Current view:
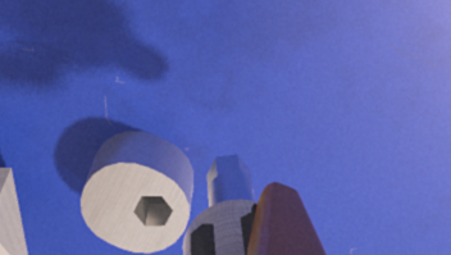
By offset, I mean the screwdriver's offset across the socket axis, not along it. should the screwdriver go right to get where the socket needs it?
no

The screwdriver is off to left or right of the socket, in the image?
Right

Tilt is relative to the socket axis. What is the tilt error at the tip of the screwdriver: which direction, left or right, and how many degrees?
Left, 4.6°

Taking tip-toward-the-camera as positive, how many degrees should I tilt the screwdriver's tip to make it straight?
2.8 degrees

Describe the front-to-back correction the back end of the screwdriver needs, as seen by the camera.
Leaning away from the camera

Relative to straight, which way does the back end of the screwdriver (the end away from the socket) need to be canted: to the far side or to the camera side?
Far side

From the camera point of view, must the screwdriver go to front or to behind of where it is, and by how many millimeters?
To behind, 25.9 mm

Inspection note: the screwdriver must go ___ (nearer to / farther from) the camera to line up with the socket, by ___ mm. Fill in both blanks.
Farther from, 25.9 mm

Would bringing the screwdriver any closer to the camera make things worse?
Yes
